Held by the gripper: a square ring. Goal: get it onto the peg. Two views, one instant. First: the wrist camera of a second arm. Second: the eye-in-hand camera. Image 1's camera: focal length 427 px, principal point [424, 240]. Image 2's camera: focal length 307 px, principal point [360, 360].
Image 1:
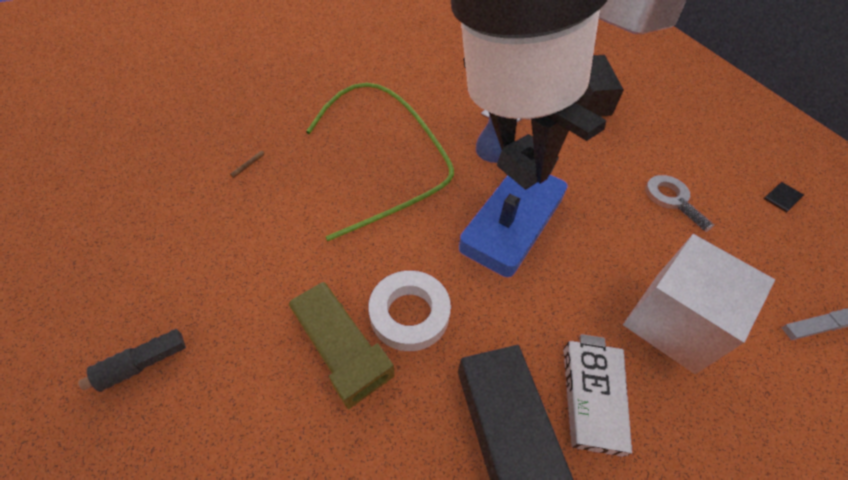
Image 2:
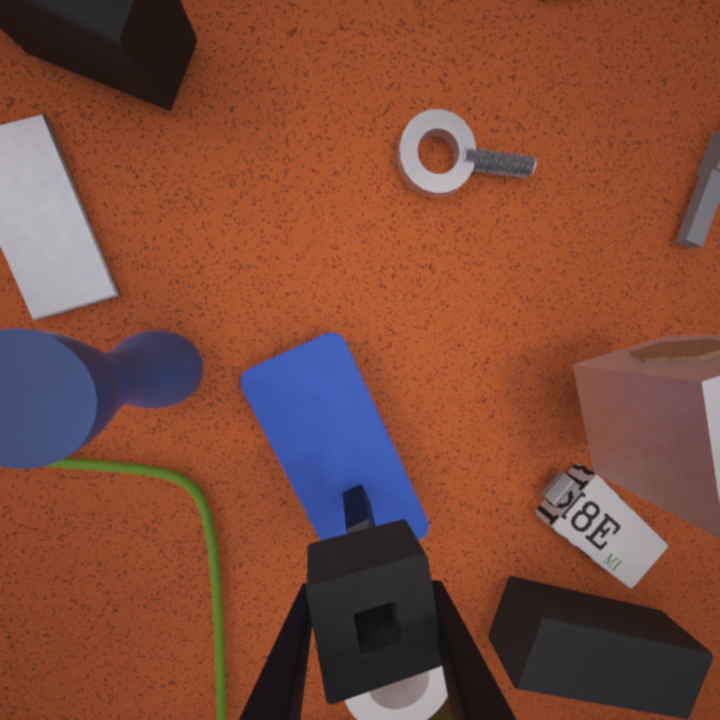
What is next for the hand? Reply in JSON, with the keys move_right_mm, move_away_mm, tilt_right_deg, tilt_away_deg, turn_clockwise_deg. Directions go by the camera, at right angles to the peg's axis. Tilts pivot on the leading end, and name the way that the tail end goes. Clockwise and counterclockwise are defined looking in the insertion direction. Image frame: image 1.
{"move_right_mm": -1.5, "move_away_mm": -4.5, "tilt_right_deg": -5, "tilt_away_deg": 0, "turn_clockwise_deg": -16}
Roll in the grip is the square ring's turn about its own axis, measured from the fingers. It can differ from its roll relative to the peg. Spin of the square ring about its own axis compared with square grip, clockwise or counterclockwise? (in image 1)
Counterclockwise
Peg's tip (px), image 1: [512, 197]
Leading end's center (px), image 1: [523, 169]
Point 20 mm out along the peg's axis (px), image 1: [519, 174]
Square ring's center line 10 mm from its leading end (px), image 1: [529, 157]
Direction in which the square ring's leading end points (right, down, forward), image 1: [-0.11, 0.58, 0.81]
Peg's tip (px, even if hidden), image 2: [363, 538]
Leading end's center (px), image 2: [365, 578]
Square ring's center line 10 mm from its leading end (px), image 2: [374, 615]
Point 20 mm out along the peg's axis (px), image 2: [372, 594]
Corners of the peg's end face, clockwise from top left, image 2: [353, 535], [367, 528], [373, 541], [359, 548]
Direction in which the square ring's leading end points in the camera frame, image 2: [-0.17, -0.03, 0.99]
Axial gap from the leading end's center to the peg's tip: 20.3 mm
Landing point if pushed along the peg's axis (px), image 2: [357, 524]
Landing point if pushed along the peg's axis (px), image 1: [516, 193]
